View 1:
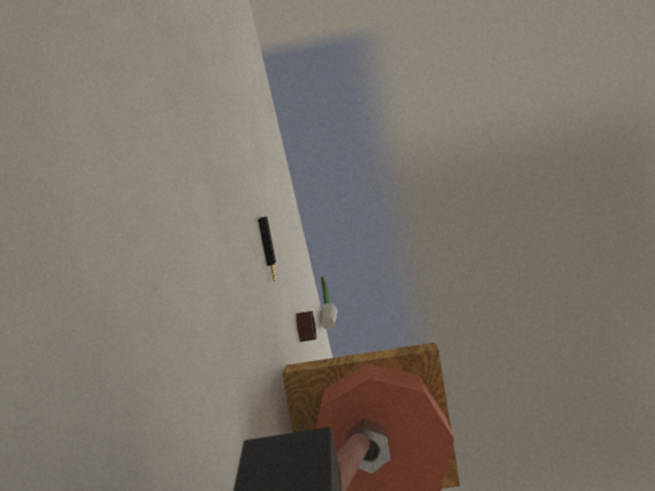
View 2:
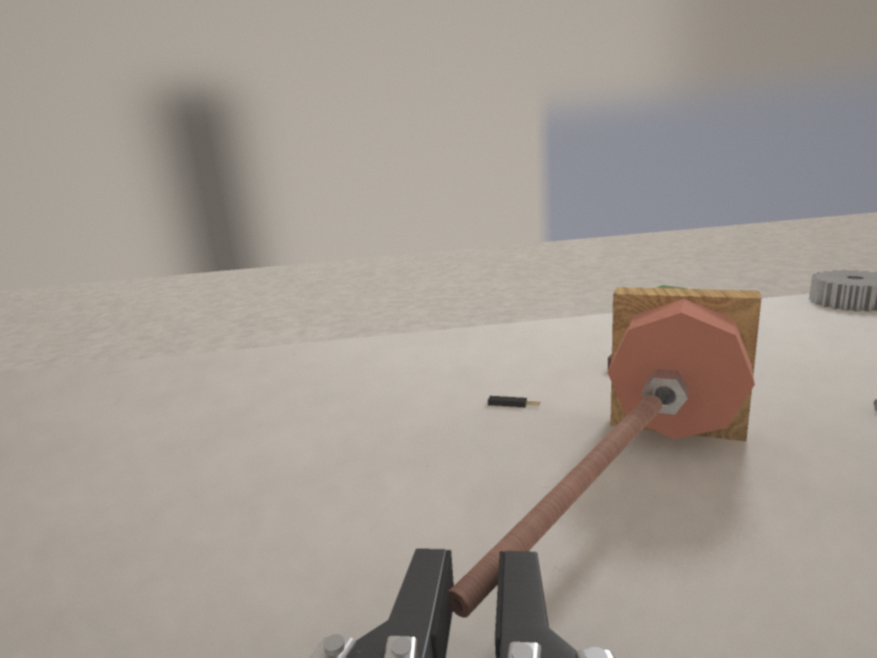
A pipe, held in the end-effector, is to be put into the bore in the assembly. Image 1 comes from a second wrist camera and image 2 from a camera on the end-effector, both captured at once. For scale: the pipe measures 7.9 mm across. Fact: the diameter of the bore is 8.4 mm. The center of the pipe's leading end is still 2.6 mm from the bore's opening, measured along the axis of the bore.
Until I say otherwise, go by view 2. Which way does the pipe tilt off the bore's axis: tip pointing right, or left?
Right
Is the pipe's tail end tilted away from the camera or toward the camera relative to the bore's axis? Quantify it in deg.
4° away
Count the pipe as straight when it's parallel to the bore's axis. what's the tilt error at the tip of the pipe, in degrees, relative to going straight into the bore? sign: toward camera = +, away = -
+4°
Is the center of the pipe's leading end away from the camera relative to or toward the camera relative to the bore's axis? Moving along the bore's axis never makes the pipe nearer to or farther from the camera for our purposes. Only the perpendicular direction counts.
Away
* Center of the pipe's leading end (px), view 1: (359, 444)
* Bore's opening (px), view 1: (368, 451)
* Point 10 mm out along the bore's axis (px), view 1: (368, 462)
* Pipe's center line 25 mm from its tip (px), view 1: (353, 452)
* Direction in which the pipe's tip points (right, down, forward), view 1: [0.13, 0.20, 0.97]
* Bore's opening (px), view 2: (664, 396)
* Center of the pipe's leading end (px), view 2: (652, 403)
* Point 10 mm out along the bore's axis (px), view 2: (662, 406)
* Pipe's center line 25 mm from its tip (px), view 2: (628, 429)
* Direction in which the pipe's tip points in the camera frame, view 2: [0.64, -0.32, 0.70]
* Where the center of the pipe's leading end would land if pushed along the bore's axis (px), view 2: (653, 401)
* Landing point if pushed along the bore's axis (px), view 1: (359, 441)
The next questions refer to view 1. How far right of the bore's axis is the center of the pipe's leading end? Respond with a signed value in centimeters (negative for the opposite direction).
-0.34
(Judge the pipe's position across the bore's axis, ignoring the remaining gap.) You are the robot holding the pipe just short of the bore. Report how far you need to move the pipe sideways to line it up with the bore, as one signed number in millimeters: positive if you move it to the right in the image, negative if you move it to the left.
+3.4 mm
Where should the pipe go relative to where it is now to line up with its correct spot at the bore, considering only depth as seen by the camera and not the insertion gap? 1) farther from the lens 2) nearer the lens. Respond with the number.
1
